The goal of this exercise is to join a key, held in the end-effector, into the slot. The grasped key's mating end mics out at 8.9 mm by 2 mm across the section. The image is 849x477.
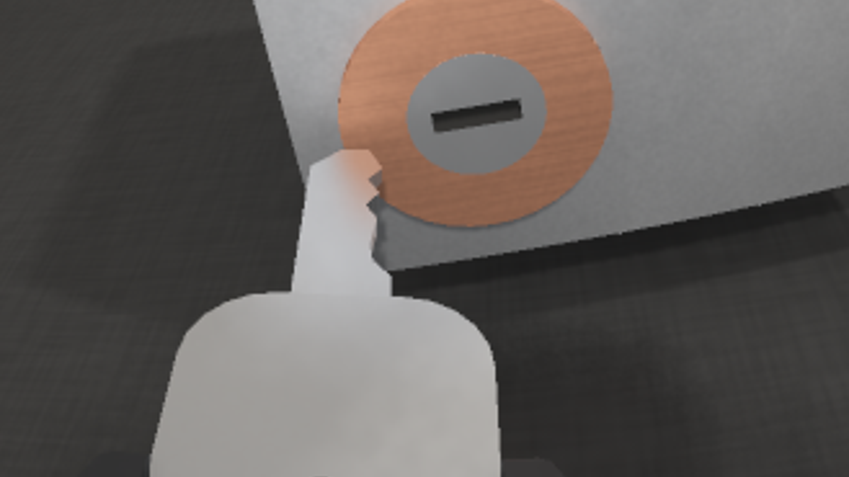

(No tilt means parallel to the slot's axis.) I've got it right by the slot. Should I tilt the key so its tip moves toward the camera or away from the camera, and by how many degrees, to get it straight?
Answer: Tip away from the camera, 5°

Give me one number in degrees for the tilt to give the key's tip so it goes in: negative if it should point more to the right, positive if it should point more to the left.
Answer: +3°

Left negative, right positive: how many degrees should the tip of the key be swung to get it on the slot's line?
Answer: -3°

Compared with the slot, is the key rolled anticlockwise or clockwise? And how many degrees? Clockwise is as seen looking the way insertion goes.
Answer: 11° clockwise

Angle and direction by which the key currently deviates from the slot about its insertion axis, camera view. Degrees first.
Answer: 11° clockwise

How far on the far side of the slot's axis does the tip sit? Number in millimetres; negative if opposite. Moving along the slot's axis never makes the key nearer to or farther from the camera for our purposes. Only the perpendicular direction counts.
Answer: 2.7

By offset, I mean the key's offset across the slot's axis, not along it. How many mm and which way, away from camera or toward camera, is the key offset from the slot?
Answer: 2.7 mm away from the camera.
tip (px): (356, 156)
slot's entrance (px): (476, 116)
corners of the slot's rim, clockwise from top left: (430, 113), (519, 98), (522, 118), (434, 133)
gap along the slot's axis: 2.1 mm
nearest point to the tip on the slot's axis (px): (478, 126)
